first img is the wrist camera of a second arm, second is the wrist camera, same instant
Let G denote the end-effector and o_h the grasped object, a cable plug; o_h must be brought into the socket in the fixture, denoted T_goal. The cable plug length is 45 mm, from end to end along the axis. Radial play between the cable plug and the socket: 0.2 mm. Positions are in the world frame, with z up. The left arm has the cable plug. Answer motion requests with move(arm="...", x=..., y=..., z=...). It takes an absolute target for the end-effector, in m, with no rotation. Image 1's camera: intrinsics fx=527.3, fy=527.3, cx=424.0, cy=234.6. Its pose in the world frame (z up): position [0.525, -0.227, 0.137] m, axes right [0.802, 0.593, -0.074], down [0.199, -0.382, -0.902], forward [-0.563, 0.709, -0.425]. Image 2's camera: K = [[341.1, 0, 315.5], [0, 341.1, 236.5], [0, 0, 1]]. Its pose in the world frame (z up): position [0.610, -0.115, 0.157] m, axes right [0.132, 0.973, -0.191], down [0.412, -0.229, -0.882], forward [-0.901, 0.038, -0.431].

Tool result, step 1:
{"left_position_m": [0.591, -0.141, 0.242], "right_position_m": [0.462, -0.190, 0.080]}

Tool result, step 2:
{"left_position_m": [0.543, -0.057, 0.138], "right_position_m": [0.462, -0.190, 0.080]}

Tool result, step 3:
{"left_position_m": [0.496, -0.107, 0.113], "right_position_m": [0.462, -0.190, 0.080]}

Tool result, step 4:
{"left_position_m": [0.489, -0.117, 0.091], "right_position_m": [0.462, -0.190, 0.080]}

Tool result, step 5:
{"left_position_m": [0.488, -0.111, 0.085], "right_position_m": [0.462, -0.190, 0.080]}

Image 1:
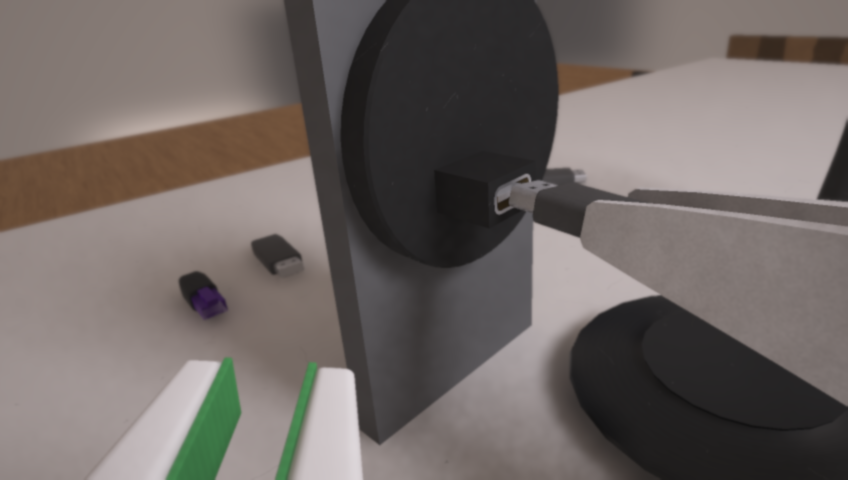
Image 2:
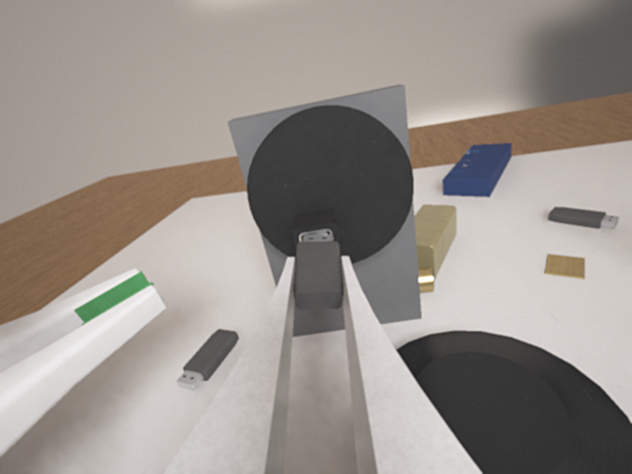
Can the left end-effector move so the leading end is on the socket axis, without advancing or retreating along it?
move(arm="left", x=0.488, y=-0.112, z=0.084)
